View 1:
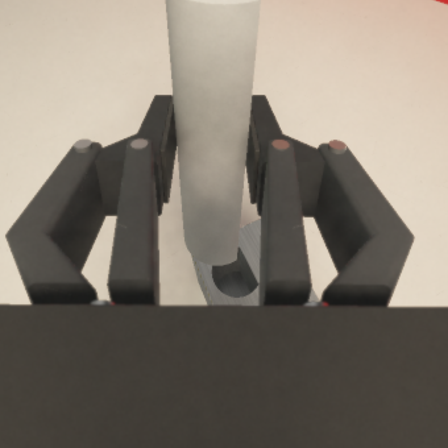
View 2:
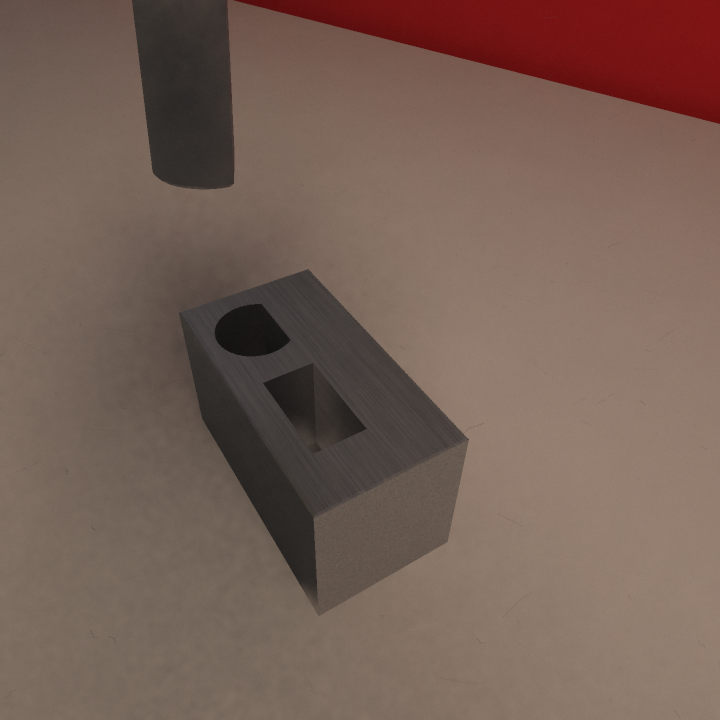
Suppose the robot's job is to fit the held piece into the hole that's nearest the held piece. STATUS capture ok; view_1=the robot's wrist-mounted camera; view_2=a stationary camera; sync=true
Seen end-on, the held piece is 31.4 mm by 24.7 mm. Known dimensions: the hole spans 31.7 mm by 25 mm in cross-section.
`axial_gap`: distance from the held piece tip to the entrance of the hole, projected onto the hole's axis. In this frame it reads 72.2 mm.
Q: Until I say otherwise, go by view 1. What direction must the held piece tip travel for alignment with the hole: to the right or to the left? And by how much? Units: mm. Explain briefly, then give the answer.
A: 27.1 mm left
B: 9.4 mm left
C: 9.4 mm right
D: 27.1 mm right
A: Tip at (216,236), hole at (236,271)
Gap along the axis ≈ 72.2 mm
Pushed straight in, it lands at (222,284)
Its miss has a component of 14.9 px to the left
Scale that way ≈ 1.58 px/mm
Offset = 14.9 / 1.58 = 9.4 mm
Answer: C
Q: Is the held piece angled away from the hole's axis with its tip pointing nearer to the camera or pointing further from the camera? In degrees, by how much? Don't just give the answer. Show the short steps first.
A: Tip at (216,236)
50 mm back along its center line: (218,165)
If it were straight, that would be at (210,181)
The difference has a component of 15.7 px further from the camera
At about 2.19 px/mm, that's 15.7 / 2.19 = 7.2 mm
Its top leans asin(7.2 / 50) = 8° that way, so its tip points nearer to the camera
Answer: nearer, 8°
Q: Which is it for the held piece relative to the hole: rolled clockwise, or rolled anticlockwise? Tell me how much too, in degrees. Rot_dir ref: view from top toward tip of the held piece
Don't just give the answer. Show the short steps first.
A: Across its tip, its midline runs from (193,235) to (239,236)
Matched to the hole, that would run from (195,244) to (237,228)
So it's rolled about 24° clockwise
Answer: clockwise, 24°
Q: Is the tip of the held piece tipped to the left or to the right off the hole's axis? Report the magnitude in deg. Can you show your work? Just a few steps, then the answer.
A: Tip at (216,236)
50 mm back along its center line: (218,165)
If it were straight, that would be at (210,181)
The difference has a component of 8.8 px to the right
At about 2.57 px/mm, that's 8.8 / 2.57 = 3.4 mm
Its top leans asin(3.4 / 50) = 4° that way, so its tip points to the left
Answer: left, 4°
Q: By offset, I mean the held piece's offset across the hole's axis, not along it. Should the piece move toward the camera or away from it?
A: away
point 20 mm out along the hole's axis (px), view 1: (236,259)
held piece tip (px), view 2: (205,172)
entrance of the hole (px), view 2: (255,329)
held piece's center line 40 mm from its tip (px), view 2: (194,30)
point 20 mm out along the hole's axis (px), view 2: (250,288)
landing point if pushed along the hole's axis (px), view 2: (231,344)
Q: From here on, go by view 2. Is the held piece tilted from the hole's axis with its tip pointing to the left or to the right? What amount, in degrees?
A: left, 4°
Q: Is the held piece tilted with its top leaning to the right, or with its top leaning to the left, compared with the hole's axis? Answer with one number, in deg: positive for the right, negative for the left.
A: 4
